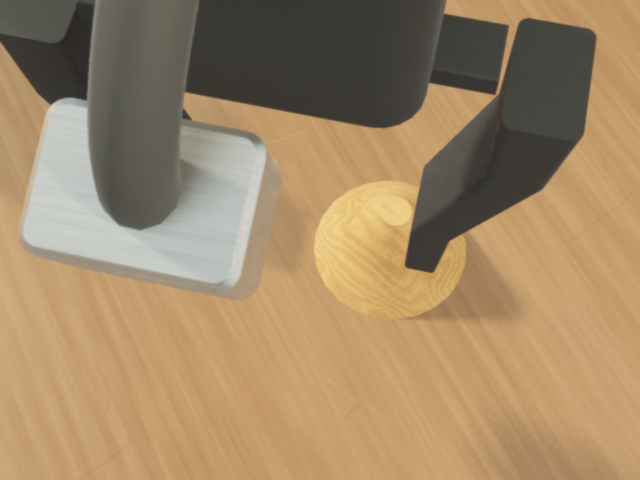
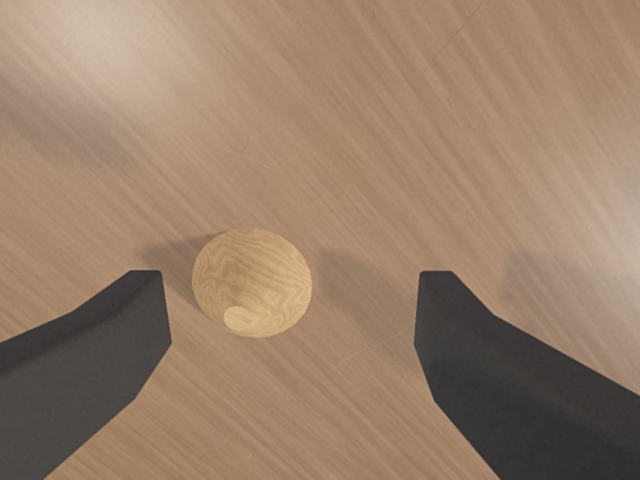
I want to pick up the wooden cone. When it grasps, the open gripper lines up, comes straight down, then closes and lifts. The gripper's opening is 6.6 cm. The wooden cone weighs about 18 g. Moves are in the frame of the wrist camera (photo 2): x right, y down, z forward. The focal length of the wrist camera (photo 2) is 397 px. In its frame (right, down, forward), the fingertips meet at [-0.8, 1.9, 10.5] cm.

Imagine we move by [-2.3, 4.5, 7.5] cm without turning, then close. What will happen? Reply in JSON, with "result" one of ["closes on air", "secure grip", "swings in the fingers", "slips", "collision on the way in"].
{"result": "closes on air"}

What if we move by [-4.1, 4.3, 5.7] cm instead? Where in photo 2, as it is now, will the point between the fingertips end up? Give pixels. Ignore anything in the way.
[201, 390]

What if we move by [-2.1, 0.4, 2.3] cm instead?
[230, 310]

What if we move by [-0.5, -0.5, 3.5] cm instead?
[283, 279]
